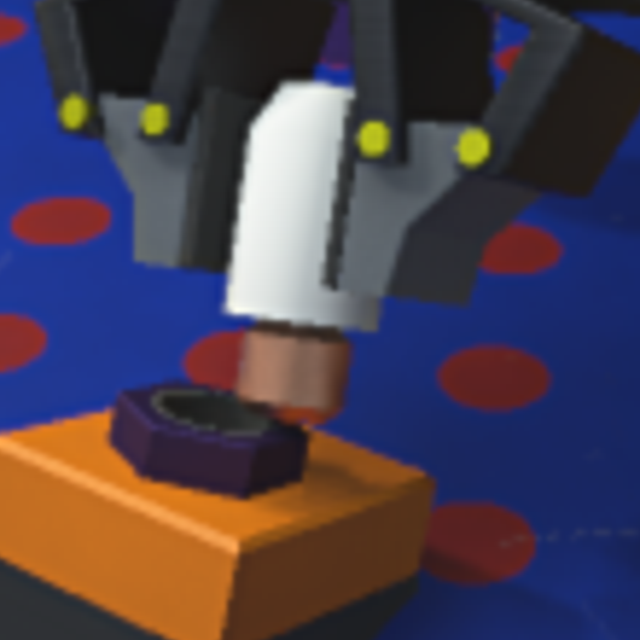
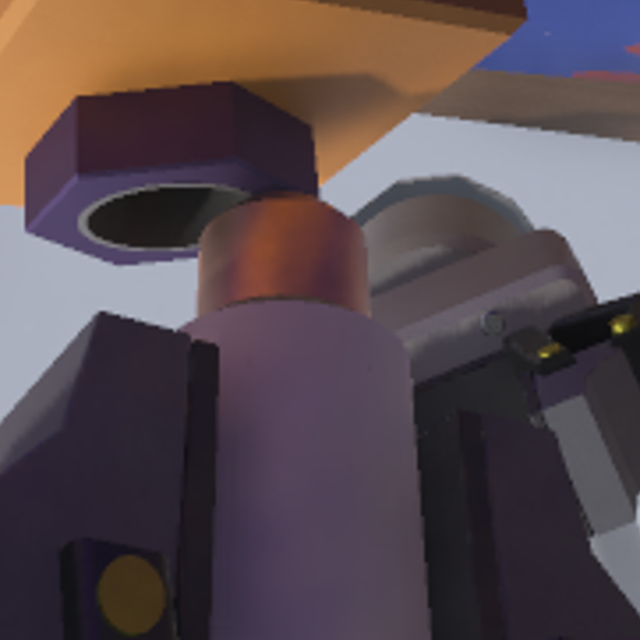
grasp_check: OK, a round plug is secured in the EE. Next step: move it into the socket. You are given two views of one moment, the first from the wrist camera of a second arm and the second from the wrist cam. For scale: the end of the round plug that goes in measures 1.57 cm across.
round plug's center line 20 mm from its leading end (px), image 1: (307, 279)

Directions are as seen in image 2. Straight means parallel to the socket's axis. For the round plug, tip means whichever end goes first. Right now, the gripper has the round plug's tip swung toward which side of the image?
Right

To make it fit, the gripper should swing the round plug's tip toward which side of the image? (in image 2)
Left
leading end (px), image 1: (287, 418)
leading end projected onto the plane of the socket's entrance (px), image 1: (285, 427)
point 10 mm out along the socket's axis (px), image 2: (177, 326)

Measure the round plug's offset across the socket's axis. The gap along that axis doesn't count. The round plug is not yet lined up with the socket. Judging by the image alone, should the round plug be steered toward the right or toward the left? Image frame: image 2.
Toward the left

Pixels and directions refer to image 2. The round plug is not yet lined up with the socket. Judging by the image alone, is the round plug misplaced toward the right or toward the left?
Toward the right

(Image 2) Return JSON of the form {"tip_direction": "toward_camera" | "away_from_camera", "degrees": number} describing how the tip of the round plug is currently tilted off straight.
{"tip_direction": "away_from_camera", "degrees": 13}

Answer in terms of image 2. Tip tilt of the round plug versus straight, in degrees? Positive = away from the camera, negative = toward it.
+13°
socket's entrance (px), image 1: (214, 411)
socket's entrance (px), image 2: (172, 218)
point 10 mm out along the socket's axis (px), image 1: (228, 345)
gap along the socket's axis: 1.4 mm
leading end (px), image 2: (282, 224)
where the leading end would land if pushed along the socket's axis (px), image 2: (281, 209)
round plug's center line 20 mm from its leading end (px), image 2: (283, 434)

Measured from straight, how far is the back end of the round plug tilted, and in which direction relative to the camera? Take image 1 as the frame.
13°, away from the camera

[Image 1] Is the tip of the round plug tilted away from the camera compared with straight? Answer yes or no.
no

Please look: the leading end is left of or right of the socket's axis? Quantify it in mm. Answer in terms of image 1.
10.4 mm right
